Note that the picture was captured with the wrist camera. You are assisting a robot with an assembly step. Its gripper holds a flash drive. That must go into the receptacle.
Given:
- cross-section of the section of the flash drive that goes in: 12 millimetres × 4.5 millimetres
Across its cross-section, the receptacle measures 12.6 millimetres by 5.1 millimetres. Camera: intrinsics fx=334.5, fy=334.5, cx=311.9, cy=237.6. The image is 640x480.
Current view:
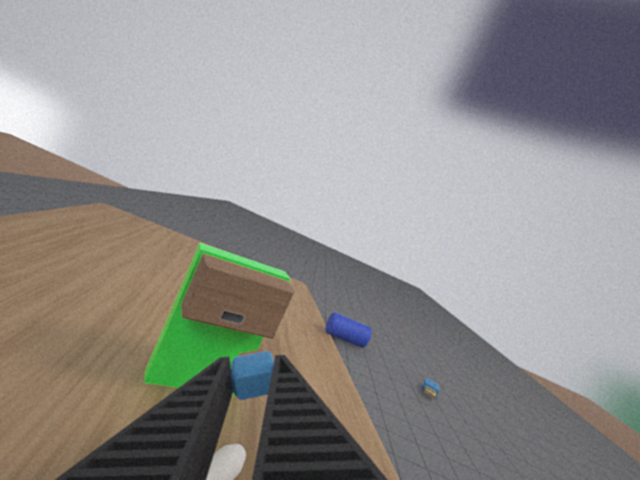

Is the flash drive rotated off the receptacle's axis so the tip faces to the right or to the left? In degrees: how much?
right, 5°

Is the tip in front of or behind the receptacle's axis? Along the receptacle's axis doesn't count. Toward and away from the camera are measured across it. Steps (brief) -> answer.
Tip at (251, 355), receptacle at (232, 317)
Gap along the axis ≈ 37.8 mm
Pushed straight in, it lands at (237, 318)
Its miss has a component of 2.9 px away from the viewer
Scale that way ≈ 1.54 px/mm
Offset = 2.9 / 1.54 = 1.9 mm
Answer: behind

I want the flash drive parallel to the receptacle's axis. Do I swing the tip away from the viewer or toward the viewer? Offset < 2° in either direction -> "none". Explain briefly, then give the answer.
If it were straight, the flash drive would be seen about 36° from end-on
It's seen about 19° from end-on
Its back end leans 36 - 19 = 17° toward the viewer, so its tip points away from the viewer
Answer: toward

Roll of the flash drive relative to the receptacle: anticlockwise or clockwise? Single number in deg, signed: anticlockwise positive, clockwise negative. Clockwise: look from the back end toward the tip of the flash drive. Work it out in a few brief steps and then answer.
Across its tip, its midline runs from (238, 358) to (264, 353)
Matched to the receptacle, that would run from (239, 351) to (263, 359)
So it's rolled about 29° anticlockwise
Answer: 29

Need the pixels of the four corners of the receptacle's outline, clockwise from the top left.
(223, 310), (244, 316), (240, 323), (220, 318)

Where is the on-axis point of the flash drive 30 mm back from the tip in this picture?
(254, 382)

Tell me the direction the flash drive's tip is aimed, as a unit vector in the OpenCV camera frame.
[-0.22, 0.00, 0.98]

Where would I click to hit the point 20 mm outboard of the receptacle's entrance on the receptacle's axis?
(238, 335)

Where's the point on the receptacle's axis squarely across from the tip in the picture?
(245, 354)

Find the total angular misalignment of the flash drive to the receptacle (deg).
18°
